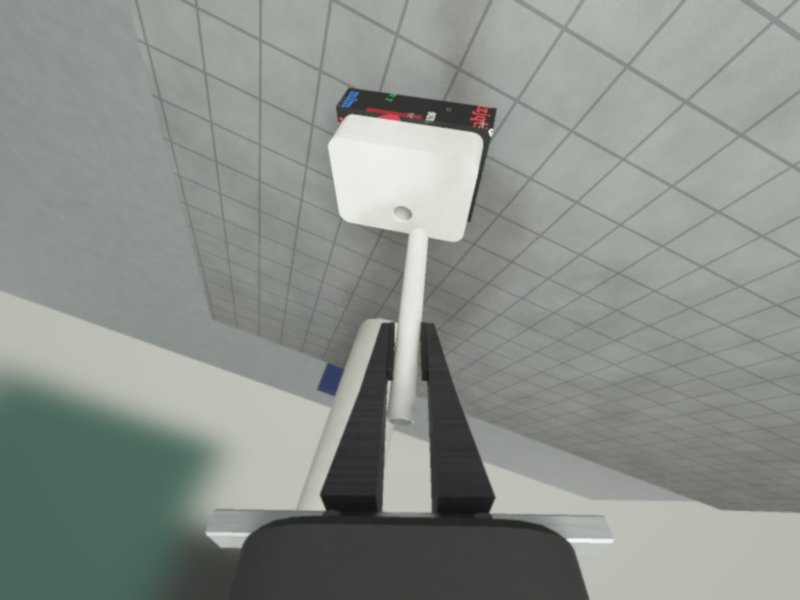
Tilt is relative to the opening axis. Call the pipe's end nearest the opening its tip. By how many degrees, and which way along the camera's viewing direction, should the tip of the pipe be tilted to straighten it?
2° toward the camera
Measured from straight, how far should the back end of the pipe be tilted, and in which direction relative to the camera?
2°, away from the camera
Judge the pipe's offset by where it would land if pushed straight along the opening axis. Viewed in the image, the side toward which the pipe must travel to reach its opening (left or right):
Left
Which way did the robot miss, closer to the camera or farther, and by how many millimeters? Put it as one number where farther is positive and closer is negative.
-8.1 mm
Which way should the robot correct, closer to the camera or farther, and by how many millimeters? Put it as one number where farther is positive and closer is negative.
+8.1 mm
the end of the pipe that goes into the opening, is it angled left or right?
left
